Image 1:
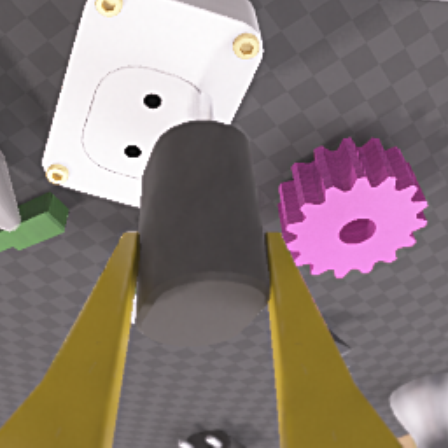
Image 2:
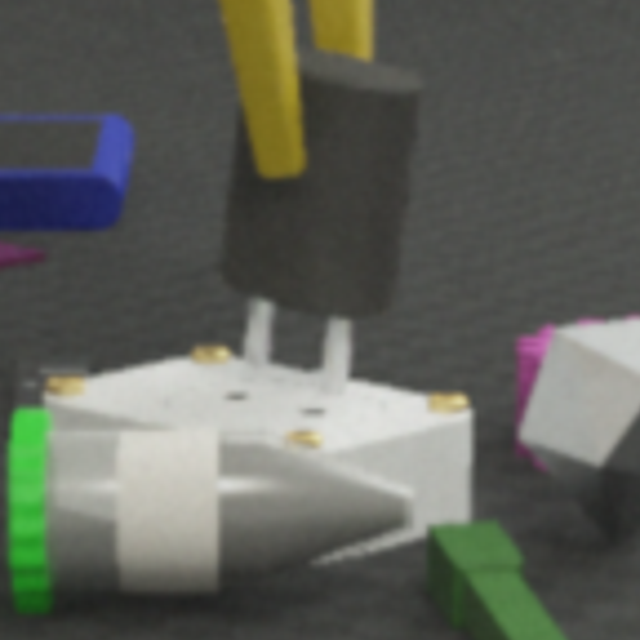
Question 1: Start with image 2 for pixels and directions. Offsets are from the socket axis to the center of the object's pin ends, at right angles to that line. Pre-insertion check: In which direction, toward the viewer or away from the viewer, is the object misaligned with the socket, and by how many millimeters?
Away from the viewer, 13.8 mm
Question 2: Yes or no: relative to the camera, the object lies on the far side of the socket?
Yes
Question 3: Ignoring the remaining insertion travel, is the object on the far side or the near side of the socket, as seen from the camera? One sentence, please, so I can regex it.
It is on the far side.
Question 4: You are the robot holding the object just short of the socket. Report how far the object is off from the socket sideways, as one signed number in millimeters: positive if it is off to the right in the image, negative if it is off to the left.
+3.4 mm
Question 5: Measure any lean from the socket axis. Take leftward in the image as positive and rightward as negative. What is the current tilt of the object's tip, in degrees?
7°
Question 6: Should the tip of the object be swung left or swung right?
It should be swung right.
